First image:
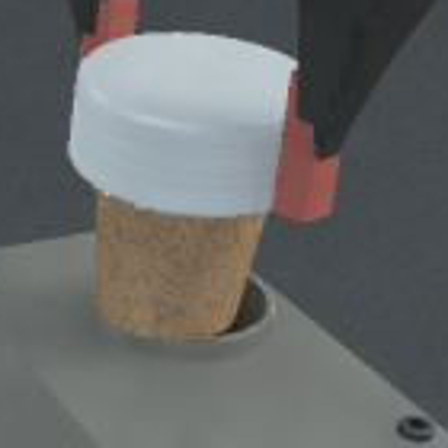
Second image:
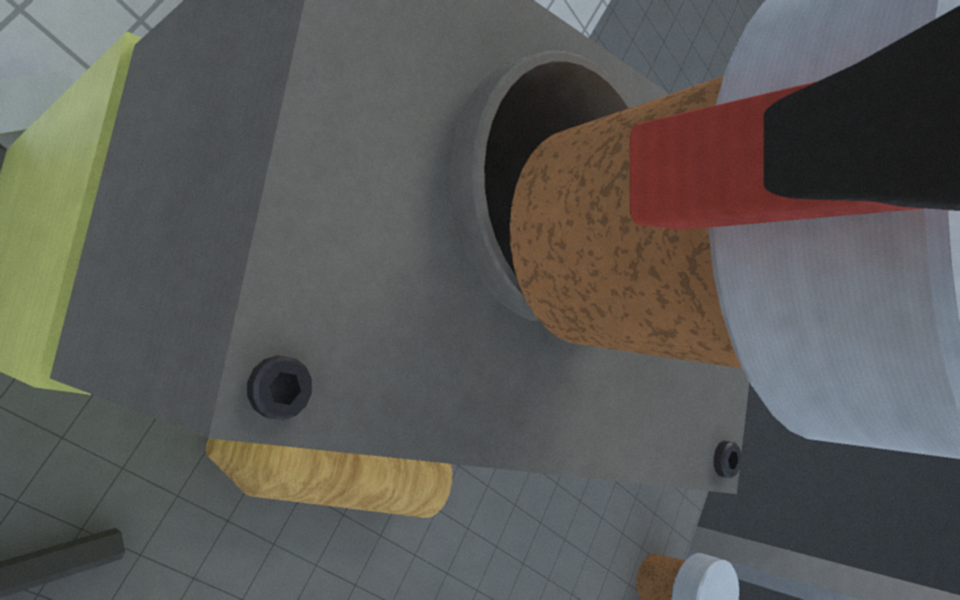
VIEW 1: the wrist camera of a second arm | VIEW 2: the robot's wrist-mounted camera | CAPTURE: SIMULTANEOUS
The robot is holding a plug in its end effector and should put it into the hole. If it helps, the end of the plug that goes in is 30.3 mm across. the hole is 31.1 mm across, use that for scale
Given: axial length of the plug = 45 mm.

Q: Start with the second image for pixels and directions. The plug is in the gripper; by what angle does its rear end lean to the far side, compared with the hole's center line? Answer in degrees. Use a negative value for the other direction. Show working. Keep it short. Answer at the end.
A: If it were straight, the plug would be seen about 49° from end-on
It's seen about 51° from end-on
Its rear end leans 51 - 49 = 2° to the far side, so its leading end points to the near side
Final answer: 2
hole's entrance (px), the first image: (185, 295)
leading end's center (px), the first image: (164, 302)
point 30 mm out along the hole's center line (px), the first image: (206, 149)
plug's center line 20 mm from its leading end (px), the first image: (180, 207)
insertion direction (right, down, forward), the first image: [-0.02, 0.82, 0.57]
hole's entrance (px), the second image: (577, 187)
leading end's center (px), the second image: (585, 237)
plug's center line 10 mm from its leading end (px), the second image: (653, 231)
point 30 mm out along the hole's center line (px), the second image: (817, 149)
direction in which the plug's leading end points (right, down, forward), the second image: [-0.68, 0.01, 0.74]
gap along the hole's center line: 0.6 mm
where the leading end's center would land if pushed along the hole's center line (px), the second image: (581, 237)
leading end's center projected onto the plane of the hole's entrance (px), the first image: (163, 305)
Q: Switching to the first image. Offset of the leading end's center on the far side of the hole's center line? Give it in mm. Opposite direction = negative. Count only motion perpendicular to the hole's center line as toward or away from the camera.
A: -5.0
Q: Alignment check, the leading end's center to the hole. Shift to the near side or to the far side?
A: far side
